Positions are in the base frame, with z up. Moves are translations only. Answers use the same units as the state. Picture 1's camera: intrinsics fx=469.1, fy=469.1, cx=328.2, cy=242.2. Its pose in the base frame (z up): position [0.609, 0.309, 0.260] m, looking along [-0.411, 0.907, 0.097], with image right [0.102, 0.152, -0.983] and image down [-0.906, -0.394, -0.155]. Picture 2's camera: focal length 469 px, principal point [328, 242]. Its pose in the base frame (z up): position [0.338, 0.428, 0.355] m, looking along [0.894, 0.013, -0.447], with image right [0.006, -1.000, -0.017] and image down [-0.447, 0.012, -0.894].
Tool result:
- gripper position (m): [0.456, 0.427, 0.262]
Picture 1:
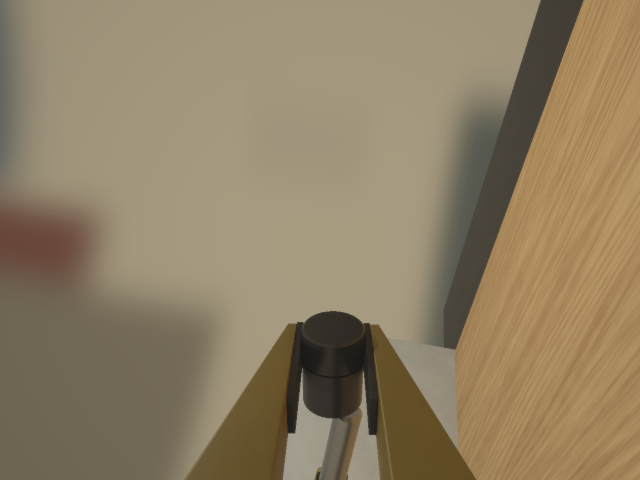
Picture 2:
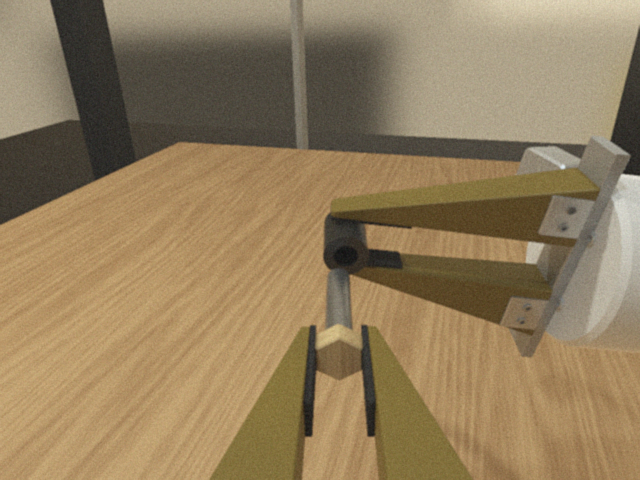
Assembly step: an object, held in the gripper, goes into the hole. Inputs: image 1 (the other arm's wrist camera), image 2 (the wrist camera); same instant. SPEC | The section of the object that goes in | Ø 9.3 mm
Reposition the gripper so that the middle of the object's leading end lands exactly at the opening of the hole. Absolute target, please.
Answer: [0.463, 0.424, 0.268]
